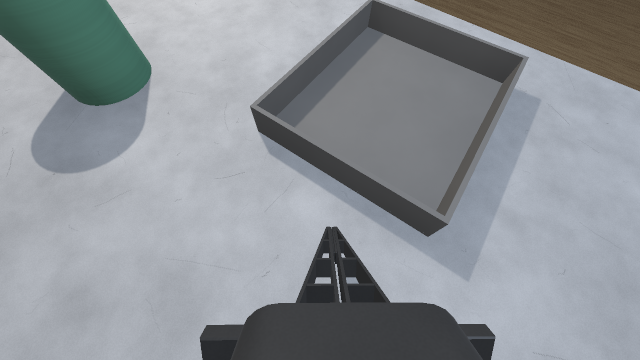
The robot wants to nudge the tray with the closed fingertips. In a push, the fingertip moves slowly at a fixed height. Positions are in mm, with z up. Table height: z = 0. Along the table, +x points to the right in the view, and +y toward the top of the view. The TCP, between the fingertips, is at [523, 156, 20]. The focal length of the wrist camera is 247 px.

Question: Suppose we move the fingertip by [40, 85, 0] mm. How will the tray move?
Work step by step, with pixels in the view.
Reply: The push goes from [331, 231] to [376, 133].
In the view, it goes mostly up.
The center of mass is at [392, 100]. Projected to the push's height, it's at [395, 91].
The push's line passes through the center of mass.
Pushing up, through the center of mass, slides it with almost no turn.
Answer: It slides along with almost no turn.

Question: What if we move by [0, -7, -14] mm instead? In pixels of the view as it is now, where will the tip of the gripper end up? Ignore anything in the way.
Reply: [330, 245]
